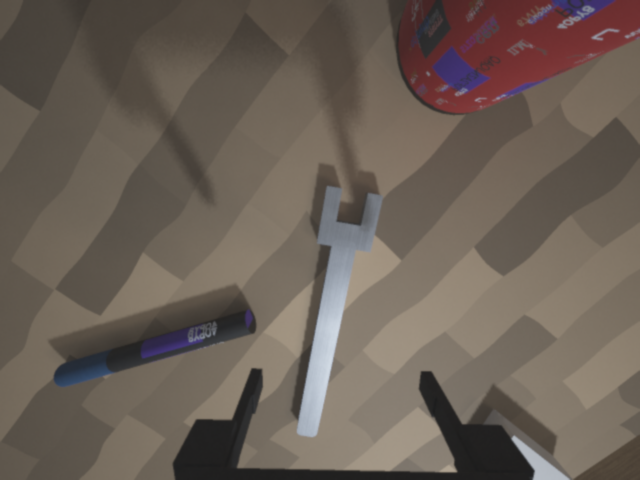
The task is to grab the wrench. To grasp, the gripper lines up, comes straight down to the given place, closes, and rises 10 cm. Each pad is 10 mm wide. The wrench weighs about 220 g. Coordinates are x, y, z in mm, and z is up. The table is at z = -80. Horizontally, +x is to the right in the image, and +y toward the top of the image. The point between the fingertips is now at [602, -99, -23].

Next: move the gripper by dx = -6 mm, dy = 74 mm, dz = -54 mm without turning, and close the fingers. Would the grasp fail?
No

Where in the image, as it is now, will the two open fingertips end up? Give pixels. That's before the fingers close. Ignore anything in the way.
[267, 209] and [387, 211]

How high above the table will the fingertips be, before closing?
3 mm
